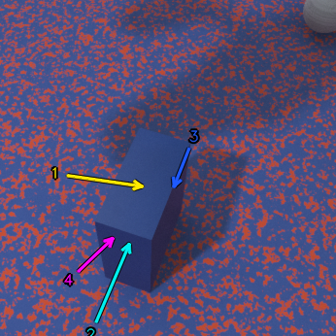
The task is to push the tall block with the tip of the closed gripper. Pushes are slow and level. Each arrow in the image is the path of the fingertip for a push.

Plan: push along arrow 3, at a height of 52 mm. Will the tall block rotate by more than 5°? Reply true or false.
true
